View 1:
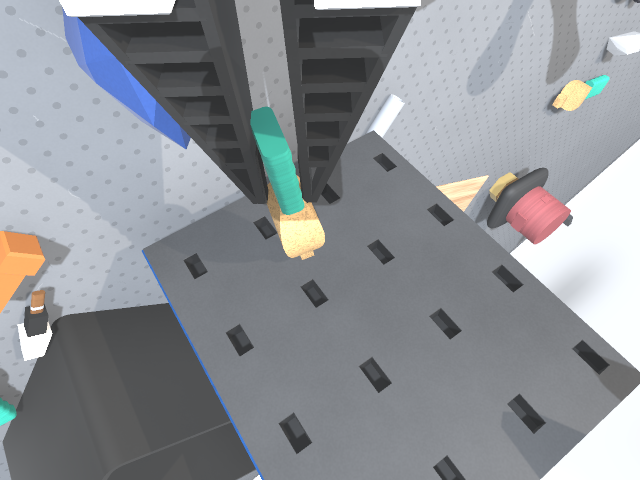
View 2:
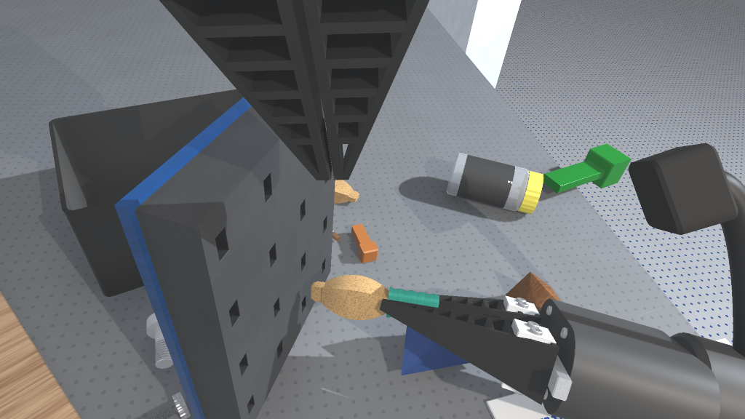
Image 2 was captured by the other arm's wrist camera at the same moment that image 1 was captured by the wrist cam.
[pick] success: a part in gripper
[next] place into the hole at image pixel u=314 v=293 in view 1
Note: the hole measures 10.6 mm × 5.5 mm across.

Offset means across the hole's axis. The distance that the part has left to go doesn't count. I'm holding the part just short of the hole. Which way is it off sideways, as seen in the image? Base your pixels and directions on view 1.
Left.

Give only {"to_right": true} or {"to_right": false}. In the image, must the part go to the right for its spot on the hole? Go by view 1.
{"to_right": true}

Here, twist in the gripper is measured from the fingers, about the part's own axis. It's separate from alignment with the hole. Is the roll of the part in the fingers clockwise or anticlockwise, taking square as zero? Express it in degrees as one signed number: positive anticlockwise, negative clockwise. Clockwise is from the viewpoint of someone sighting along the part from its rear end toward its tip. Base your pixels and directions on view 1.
20

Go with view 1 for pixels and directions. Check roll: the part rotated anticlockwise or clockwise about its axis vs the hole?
clockwise

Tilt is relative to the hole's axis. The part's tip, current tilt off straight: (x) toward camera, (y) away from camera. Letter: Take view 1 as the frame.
y

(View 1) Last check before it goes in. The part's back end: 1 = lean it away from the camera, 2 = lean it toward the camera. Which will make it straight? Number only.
1

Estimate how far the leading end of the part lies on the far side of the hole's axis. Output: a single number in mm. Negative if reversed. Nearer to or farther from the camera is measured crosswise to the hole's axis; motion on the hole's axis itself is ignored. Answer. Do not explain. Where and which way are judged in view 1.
15.3

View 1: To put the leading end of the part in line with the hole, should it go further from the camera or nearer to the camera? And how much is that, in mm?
15.3 mm nearer

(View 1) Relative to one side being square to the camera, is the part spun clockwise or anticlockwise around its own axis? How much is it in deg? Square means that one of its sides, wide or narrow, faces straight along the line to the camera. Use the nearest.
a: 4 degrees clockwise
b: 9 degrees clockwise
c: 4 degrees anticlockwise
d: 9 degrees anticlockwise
c
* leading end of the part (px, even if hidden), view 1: (304, 249)
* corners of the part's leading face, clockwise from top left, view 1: (296, 242), (305, 239), (312, 255), (303, 259)
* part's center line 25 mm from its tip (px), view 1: (294, 217)
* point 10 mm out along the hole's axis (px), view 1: (313, 280)
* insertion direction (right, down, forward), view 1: [0.02, 0.57, 0.82]
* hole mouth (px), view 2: (303, 262)
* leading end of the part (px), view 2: (311, 290)
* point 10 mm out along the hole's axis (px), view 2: (320, 267)
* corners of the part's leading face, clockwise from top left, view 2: (312, 282), (312, 294), (310, 298), (311, 286)
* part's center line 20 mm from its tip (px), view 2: (347, 296)
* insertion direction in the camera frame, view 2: [-0.95, -0.26, 0.16]
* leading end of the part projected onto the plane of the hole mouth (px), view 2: (299, 286)
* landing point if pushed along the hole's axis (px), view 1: (305, 259)

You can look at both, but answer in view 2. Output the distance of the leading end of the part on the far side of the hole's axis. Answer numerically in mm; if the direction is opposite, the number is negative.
8.0

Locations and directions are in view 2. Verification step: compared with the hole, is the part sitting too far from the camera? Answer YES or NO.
YES
